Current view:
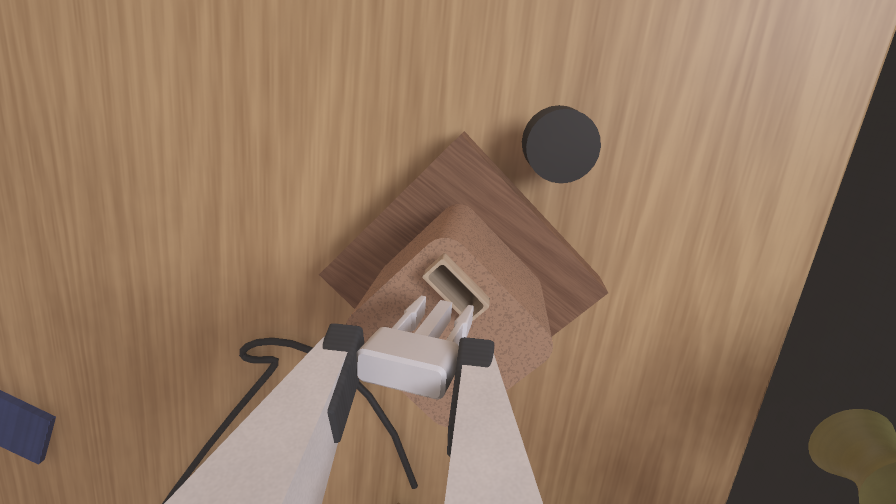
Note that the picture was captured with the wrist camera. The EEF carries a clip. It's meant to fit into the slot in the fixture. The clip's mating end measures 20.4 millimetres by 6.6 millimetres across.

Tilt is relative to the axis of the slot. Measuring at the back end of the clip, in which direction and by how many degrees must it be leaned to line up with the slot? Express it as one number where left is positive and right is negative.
-10°
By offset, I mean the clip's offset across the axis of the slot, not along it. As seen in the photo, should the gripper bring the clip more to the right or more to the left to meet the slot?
It should bring it more to the right.
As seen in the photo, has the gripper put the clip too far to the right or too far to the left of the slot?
It has put it too far to the left.
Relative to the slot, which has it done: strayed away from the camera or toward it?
away
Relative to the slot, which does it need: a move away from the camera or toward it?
toward
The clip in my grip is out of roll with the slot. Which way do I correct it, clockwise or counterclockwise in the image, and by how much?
Clockwise, by 41°.
